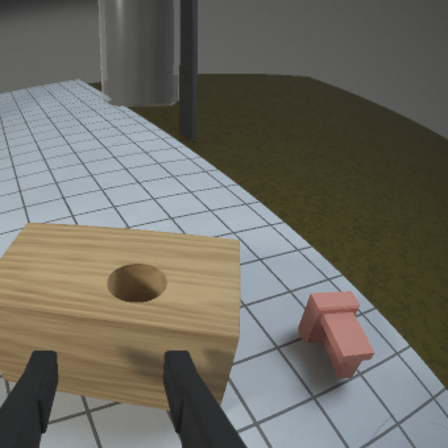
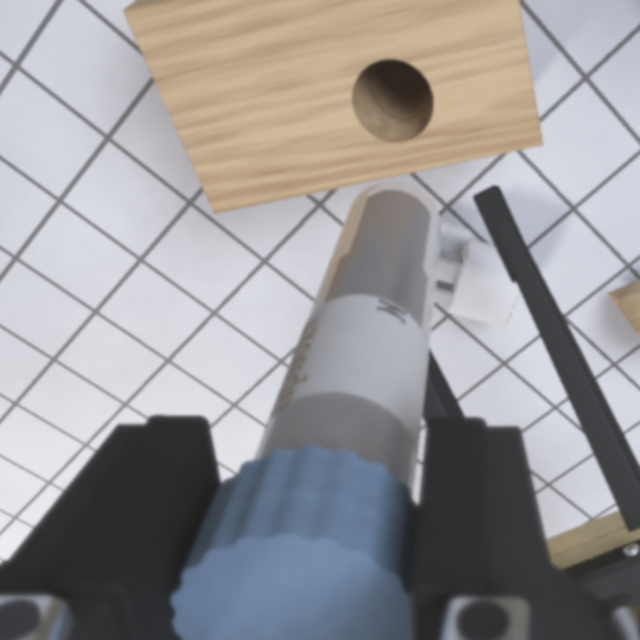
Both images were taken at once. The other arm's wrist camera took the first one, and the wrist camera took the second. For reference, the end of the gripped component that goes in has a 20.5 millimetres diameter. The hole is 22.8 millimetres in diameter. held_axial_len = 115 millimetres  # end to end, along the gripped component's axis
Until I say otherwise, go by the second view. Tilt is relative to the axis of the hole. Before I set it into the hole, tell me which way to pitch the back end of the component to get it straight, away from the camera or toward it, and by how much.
Away from the camera by 5°

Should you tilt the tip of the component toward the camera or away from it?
toward

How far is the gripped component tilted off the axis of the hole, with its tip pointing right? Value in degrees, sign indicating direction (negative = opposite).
2

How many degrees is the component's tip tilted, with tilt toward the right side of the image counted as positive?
2°

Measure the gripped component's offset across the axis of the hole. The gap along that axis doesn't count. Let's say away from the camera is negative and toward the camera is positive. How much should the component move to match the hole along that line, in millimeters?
+2.4 mm

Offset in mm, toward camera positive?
-2.4 mm

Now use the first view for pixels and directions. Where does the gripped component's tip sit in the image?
(140, 101)

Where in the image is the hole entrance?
(136, 282)

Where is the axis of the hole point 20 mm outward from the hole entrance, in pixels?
(135, 237)

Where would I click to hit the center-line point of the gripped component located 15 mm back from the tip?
(139, 48)

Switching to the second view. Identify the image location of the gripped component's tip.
(394, 226)

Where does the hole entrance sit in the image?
(393, 101)

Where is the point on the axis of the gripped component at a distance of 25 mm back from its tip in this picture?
(383, 272)

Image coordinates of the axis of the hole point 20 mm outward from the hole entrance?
(387, 128)

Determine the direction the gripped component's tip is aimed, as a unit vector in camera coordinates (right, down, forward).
[-0.01, -0.55, 0.83]

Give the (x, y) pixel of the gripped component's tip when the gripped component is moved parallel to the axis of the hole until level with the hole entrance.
(412, 115)

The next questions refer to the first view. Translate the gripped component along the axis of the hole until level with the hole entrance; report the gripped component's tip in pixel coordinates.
(145, 291)
